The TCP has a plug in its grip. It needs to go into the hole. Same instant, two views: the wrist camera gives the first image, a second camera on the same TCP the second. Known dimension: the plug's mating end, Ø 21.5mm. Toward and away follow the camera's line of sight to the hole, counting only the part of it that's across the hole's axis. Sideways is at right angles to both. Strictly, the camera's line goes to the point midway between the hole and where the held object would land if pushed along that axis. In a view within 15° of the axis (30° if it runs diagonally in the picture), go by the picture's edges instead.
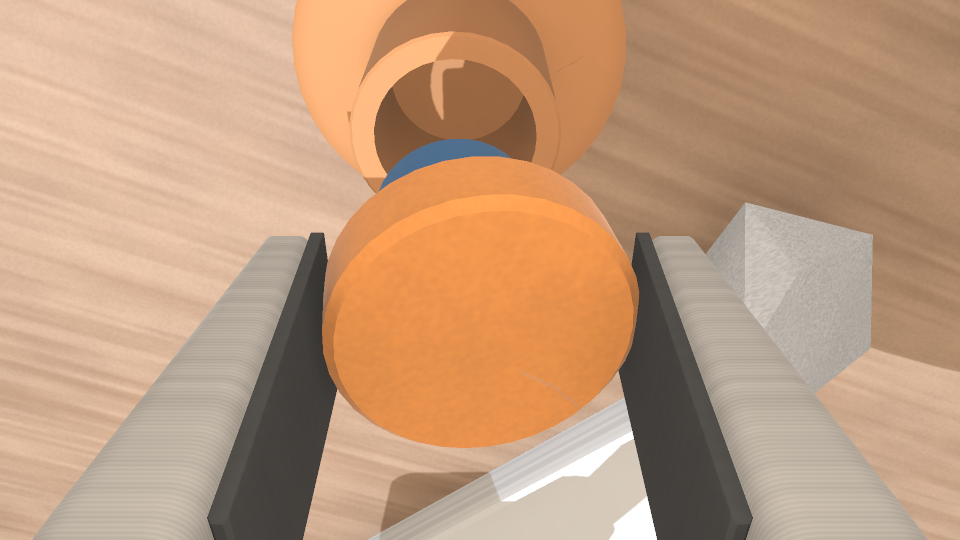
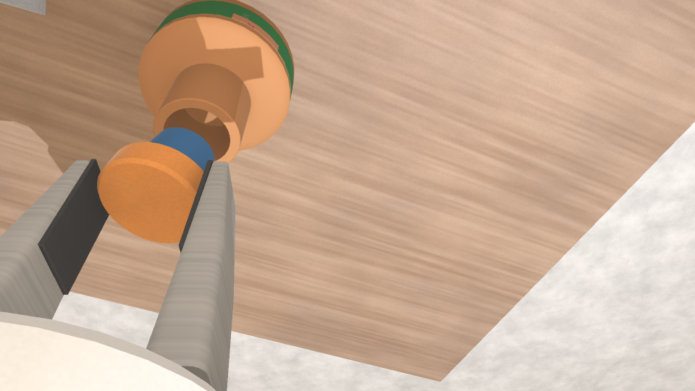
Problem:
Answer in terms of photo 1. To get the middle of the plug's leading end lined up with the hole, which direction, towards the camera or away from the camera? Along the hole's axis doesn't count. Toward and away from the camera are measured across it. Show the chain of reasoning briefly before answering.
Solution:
Photo 1: leading end at (454, 211), hole at (455, 139)
Photo 2: leading end at (184, 153), hole at (197, 136)
Let g be the gap along the axis, d the offset away from photo 1's camera, and s the offset to the right in photo 1
s ≈ 0.4 mm
In photo 1 it looks 8.6 mm out along the axis: 0.41 g + 0.91 d = 8.6
In photo 2 it looks 6.2 mm out along the axis: 0.59 g - 0.74 d + 0.31 s = 6.2
Solving: g = 14.2 mm, d = 3.1 mm
Answer: towards
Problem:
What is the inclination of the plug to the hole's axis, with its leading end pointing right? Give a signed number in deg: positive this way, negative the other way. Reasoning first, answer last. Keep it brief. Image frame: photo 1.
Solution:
Leading end at (454, 211)
20 mm back along its center line: (479, 312)
If it were straight, that would be at (449, 313)
The difference has a component of 30.1 px right
At about 10.21 px/mm, that's 30.1 / 10.21 = 2.9 mm
Its tail end leans asin(2.9 / 20) = 8° that way, so its leading end points left
Answer: -8
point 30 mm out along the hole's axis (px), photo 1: (448, 263)
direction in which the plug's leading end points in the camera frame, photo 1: [-0.15, -0.56, 0.82]
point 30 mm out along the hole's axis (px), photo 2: (173, 194)
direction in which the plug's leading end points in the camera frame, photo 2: [0.15, -0.63, 0.76]
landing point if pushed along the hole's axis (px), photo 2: (194, 128)
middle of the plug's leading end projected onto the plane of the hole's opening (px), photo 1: (456, 160)
